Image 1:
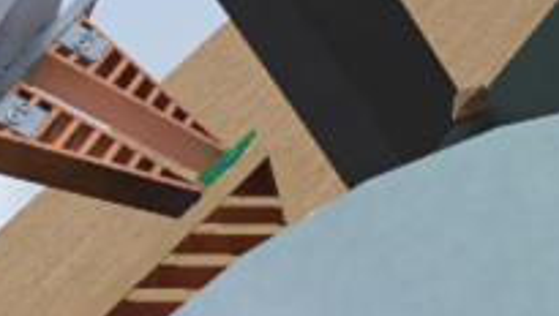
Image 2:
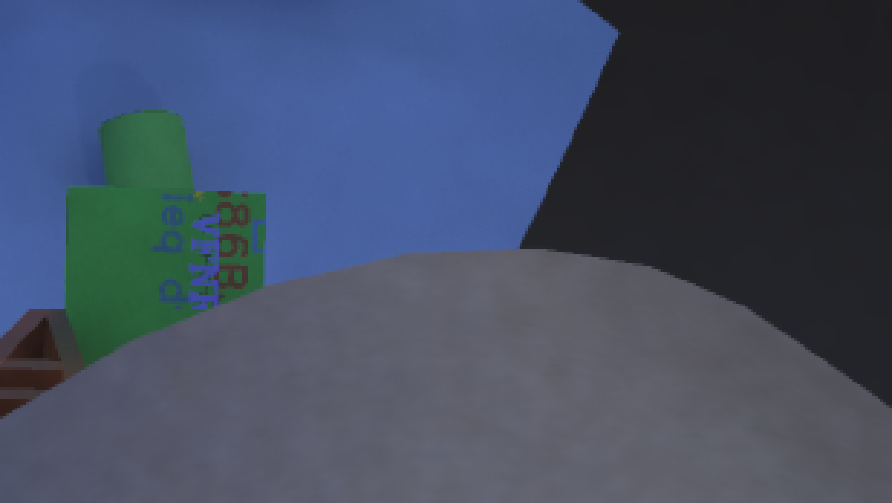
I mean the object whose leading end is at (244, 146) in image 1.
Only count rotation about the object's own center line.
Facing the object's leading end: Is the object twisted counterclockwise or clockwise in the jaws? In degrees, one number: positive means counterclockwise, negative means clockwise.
-4.2

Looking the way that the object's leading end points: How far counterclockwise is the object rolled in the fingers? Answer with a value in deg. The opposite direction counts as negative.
4.2
